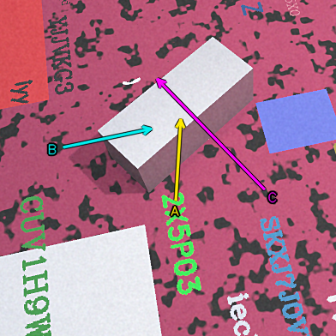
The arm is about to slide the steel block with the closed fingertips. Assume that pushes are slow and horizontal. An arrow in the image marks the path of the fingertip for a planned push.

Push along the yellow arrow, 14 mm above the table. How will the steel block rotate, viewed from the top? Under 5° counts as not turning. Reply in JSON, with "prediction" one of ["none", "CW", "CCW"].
{"prediction": "CW"}
